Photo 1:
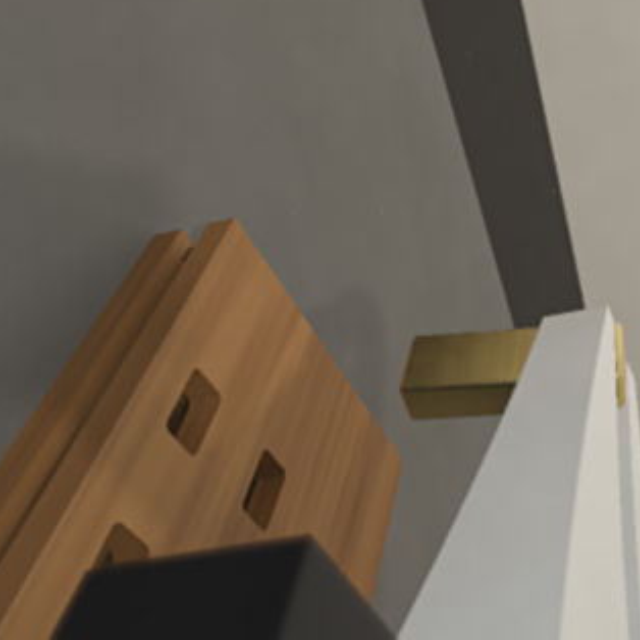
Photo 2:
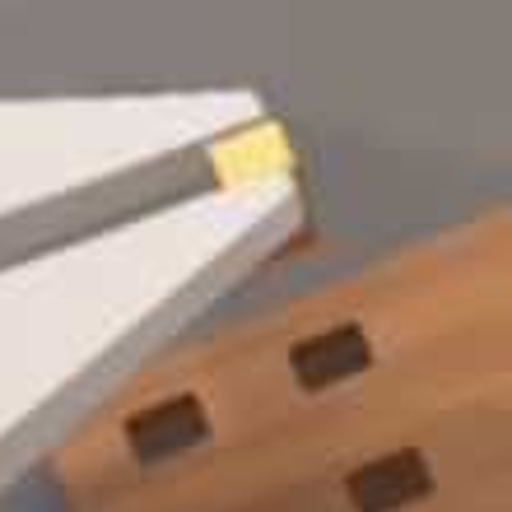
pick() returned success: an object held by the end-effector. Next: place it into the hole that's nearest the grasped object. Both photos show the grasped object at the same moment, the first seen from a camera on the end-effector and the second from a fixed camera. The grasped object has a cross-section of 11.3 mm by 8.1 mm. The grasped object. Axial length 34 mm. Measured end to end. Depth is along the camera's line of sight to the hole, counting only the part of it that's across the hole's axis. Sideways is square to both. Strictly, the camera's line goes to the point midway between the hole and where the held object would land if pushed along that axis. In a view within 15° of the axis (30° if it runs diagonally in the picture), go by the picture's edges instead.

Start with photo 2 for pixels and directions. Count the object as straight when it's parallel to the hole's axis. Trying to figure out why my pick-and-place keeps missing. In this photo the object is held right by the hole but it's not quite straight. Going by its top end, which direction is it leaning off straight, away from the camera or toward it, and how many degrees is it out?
Toward the camera, 8.6°

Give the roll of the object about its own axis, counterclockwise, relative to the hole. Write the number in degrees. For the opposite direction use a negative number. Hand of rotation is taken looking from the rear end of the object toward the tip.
-1.5

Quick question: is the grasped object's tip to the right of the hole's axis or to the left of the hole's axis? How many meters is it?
0.0024 m left

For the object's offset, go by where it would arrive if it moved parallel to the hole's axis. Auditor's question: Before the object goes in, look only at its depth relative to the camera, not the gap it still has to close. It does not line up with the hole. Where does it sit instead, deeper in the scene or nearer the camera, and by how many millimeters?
Deeper in the scene, 1.3 mm

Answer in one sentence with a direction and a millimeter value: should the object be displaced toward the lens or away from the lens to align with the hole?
It should be displaced 1.3 mm toward the lens.
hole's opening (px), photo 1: (195, 411)
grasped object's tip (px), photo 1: (410, 377)
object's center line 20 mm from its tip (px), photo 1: (534, 369)
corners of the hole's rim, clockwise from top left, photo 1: (195, 364), (223, 397), (194, 459), (163, 426)
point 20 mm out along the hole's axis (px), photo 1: (302, 392)
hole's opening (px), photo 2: (331, 356)
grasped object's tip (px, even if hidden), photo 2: (275, 236)
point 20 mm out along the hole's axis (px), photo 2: (312, 299)
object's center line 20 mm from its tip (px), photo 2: (260, 189)
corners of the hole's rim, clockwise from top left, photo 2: (284, 348), (356, 317), (378, 364), (305, 396)
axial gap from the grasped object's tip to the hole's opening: 0.0404 m
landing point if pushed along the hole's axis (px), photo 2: (314, 354)
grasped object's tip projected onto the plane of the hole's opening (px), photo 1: (184, 417)

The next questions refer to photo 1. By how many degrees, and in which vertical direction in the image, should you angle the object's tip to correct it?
6.1° down

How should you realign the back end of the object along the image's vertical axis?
Tilt it up
